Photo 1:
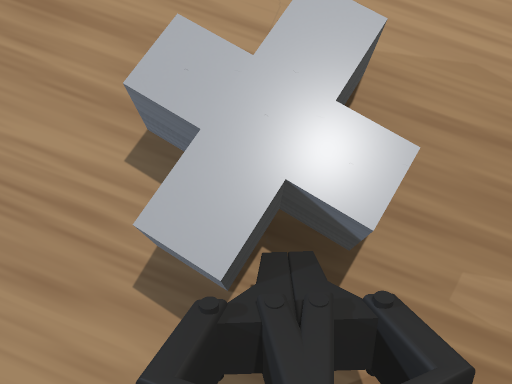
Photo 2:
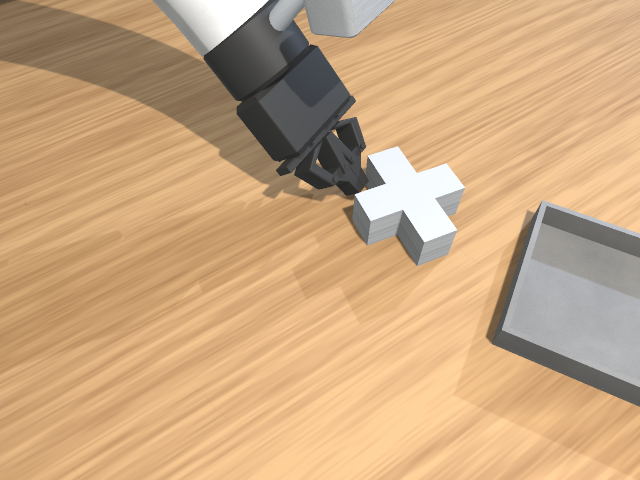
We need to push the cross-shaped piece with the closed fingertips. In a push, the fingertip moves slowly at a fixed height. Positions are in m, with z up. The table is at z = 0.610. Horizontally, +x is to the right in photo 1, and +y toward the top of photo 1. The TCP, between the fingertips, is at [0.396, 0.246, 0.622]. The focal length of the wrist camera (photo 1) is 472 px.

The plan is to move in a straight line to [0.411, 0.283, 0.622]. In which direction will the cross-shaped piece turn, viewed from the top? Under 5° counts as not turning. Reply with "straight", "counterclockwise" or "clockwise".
counterclockwise

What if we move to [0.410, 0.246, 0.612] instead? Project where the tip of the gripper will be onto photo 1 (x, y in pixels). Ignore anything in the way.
[330, 279]

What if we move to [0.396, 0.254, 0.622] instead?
[286, 245]
